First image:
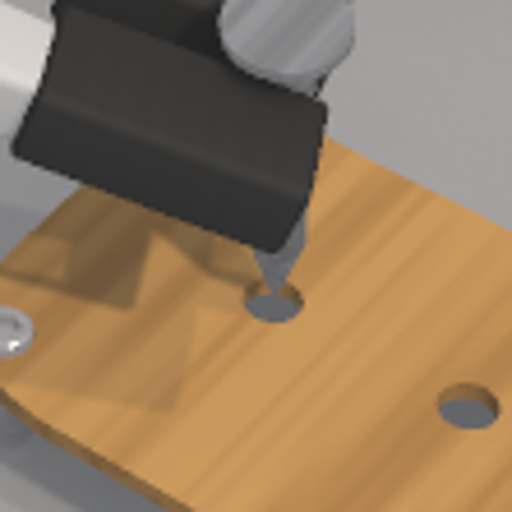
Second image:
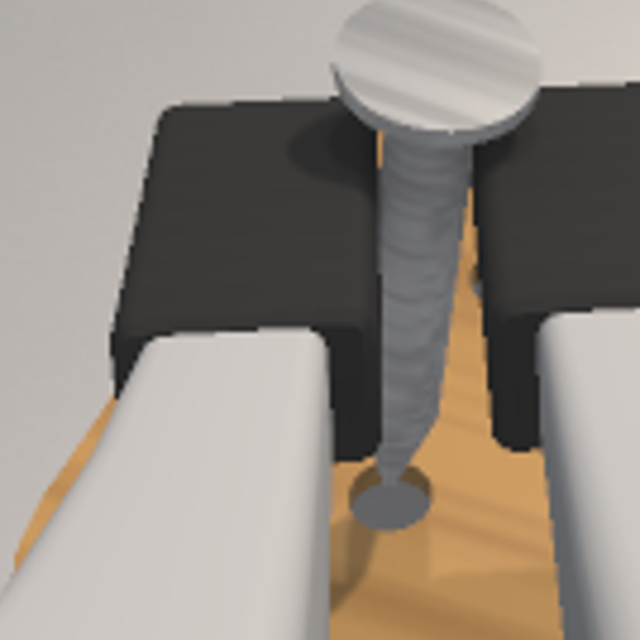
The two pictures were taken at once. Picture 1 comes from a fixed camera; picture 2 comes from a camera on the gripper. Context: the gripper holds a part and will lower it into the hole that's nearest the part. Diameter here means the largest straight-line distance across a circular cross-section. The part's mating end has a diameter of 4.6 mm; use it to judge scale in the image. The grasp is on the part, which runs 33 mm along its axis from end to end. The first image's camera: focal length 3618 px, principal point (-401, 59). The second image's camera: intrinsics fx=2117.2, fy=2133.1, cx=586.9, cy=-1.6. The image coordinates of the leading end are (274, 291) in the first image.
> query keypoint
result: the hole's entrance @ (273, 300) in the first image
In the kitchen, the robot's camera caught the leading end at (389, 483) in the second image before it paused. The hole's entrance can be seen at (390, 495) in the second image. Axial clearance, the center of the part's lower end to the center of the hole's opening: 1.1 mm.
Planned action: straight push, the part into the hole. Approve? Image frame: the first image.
Not yet. Swing the part's top 6.4° farther from the camera, pivoting on its leading end. Then guide it straight in.
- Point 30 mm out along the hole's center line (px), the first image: (302, 30)
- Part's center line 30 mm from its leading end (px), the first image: (286, 49)
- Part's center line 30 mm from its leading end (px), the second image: (433, 104)
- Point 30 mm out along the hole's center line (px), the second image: (364, 110)
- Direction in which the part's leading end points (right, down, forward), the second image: [-0.13, 0.76, 0.64]
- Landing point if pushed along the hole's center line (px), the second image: (390, 495)
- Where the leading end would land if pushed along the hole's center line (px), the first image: (273, 300)
